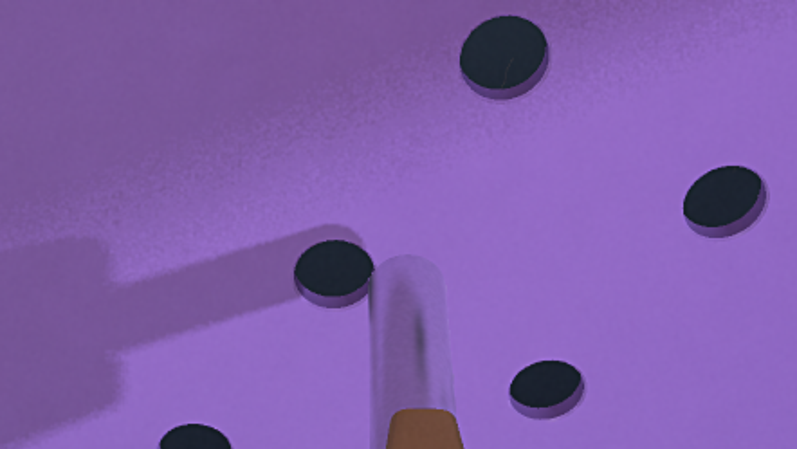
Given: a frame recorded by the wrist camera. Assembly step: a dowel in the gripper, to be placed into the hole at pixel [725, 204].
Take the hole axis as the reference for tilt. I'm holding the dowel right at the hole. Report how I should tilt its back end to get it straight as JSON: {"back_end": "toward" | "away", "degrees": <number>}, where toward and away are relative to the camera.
{"back_end": "away", "degrees": 3}

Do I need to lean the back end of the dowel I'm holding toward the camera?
No.

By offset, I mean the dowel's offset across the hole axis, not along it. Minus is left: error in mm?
-40.5 mm

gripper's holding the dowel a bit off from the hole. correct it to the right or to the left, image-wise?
to the right

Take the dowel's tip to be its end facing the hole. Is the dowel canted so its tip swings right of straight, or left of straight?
Right

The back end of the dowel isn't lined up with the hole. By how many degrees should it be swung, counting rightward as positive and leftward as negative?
+2°

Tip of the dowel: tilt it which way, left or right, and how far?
2° to the left
